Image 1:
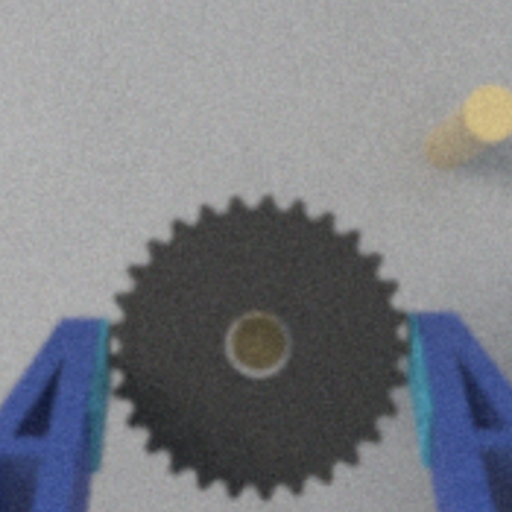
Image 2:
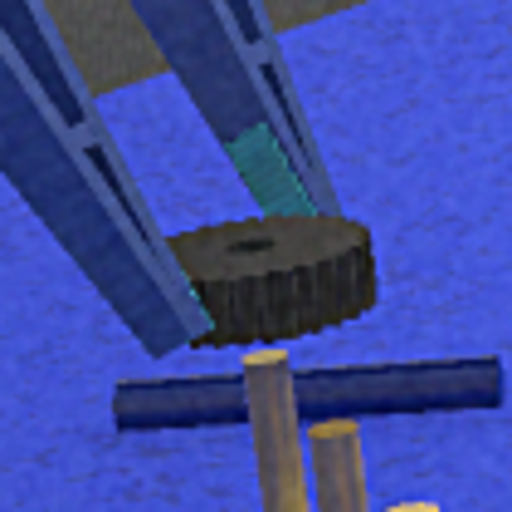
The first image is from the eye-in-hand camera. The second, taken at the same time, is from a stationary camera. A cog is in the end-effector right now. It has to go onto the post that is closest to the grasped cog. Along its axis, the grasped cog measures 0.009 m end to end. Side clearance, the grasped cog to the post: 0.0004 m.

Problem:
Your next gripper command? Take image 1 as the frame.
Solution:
It's lined up and straight, so slide it straight on.
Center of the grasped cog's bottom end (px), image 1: [258, 344]
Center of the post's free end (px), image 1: [258, 343]
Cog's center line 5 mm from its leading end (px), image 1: [258, 346]
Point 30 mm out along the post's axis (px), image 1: [258, 351]
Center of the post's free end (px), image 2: [264, 356]
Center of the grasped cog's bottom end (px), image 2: [258, 312]
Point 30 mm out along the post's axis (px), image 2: [235, 140]
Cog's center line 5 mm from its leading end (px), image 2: [253, 276]
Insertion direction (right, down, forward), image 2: [0.11, 0.96, 0.28]
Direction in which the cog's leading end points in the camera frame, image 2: [0.11, 0.96, 0.28]
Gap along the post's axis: 6 mm
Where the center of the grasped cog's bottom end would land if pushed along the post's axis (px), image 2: [264, 356]
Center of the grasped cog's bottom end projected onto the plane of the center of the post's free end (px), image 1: [258, 343]
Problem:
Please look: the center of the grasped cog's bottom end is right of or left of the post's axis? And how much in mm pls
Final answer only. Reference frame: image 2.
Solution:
0 mm
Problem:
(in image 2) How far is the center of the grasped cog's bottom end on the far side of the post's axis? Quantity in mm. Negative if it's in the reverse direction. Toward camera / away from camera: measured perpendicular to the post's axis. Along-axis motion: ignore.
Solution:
0
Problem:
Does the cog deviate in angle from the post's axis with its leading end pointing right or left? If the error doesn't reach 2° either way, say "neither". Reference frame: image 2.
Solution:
neither
